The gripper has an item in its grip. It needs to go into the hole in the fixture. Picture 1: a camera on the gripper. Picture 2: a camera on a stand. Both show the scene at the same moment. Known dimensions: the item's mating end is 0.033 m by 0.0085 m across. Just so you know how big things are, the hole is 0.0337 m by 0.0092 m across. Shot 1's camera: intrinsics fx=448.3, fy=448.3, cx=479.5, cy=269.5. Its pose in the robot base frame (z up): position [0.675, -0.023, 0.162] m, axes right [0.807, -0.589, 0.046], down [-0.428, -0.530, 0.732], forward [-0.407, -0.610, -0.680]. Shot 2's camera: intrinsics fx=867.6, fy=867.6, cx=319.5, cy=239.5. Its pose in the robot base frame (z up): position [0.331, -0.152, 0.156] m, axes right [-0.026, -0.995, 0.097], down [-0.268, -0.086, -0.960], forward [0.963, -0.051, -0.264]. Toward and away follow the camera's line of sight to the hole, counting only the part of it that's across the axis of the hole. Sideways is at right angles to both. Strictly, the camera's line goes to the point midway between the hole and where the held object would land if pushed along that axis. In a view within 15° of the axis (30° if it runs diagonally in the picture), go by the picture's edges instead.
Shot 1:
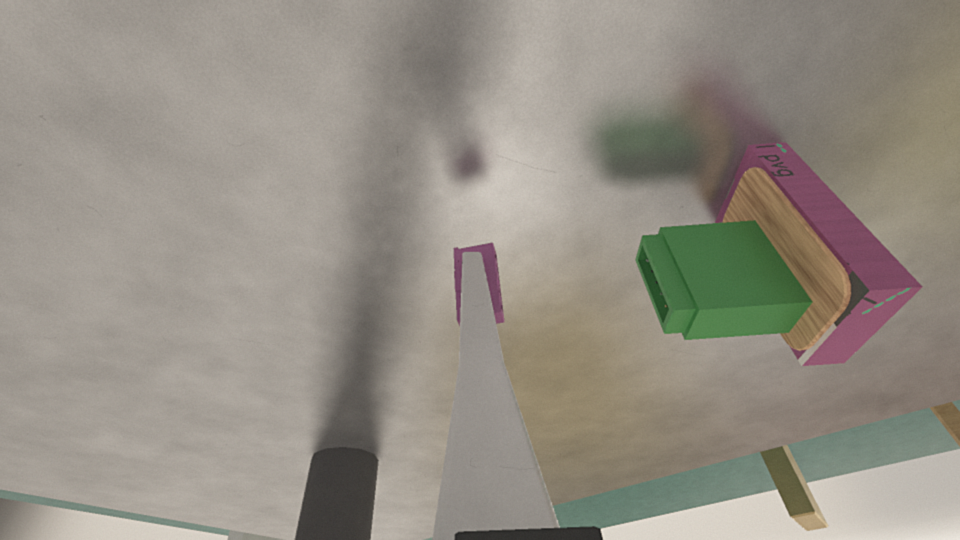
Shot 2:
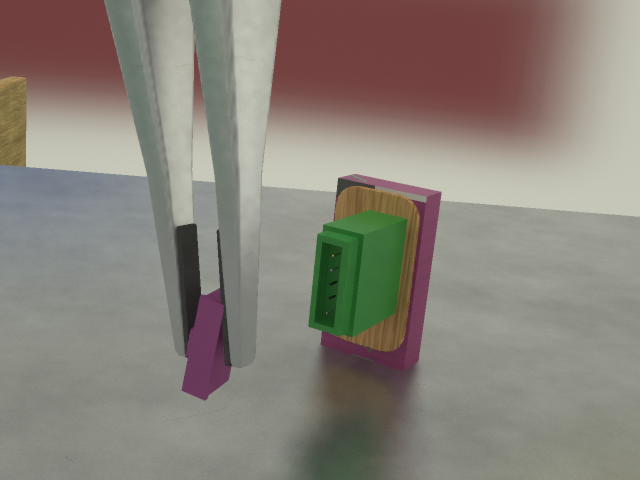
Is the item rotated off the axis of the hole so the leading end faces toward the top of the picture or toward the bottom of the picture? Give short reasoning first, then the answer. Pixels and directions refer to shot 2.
Leading end at (227, 332)
10 mm back along its center line: (212, 342)
If it were straight, that would be at (208, 341)
The difference has a component of 2.8 px toward the bottom of the picture
At about 3.04 px/mm, that's 2.8 / 3.04 = 0.9 mm
Its back end leans asin(0.9 / 10) = 5° that way, so its leading end points toward the top of the picture
Final answer: Up
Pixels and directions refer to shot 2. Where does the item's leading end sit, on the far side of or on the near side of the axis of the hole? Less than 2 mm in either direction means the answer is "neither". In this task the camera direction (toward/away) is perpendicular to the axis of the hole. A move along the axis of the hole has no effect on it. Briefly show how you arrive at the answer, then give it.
Shot 2: leading end at (227, 332), hole at (327, 285)
Shot 1: leading end at (498, 280), hole at (652, 282)
Let g be the gap along the axis, d the offset away from shot 2's camera, and s the offset downward in shot 2
s ≈ 1.1 mm
In shot 2 it looks 37.7 mm out along the axis: 0.56 g + 0.83 d = 37.7
In shot 1 it looks 56.8 mm out along the axis: 0.94 g - 0.09 d + 0.33 s = 56.8
Solving: g = 60.5 mm, d = 4.6 mm
Final answer: Far side
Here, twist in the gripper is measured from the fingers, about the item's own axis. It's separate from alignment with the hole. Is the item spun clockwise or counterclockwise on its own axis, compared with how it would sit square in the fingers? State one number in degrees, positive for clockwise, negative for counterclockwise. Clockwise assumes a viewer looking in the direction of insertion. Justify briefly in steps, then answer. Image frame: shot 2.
Across its leading end, its midline runs from (216, 328) to (238, 337)
Square in the fingers, that would run from (216, 332) to (238, 333)
So it's rolled about 19° clockwise
Final answer: 19
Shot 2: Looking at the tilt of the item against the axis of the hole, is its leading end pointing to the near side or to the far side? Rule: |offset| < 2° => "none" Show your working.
Leading end at (227, 332)
10 mm back along its center line: (212, 342)
If it were straight, that would be at (208, 341)
The difference has a component of 2.9 px to the near side
At about 2.28 px/mm, that's 2.9 / 2.28 = 1.3 mm
Its back end leans asin(1.3 / 10) = 7° that way, so its leading end points to the far side
Final answer: Far side
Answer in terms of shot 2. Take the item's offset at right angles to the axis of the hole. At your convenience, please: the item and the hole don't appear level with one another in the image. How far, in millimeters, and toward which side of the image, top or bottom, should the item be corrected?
Toward the top, 1.1 mm
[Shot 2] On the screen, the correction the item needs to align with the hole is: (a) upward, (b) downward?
(a) upward
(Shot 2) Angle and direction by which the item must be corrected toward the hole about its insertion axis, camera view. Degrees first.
8° counterclockwise
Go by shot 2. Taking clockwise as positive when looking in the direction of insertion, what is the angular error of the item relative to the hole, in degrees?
8°
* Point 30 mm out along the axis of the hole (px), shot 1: (576, 287)
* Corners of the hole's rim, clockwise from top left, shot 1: (642, 244), (669, 309), (663, 324), (637, 260)
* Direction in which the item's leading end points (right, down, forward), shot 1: [0.98, -0.18, -0.13]
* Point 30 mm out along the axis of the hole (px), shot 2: (286, 303)
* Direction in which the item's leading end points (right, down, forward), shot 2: [0.38, -0.21, 0.90]
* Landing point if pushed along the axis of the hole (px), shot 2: (319, 292)
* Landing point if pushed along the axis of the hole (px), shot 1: (651, 270)
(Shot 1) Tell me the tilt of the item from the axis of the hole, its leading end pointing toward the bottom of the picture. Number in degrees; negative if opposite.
-6
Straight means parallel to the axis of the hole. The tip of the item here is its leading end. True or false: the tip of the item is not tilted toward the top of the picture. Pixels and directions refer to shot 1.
False
